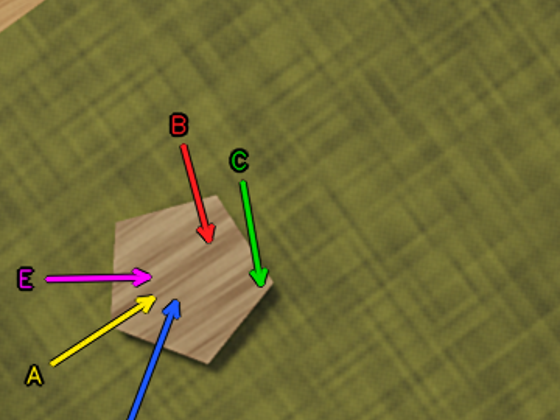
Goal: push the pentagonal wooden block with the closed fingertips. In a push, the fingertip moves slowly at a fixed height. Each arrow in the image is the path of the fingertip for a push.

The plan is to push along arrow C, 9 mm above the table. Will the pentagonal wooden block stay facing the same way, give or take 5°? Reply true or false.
false
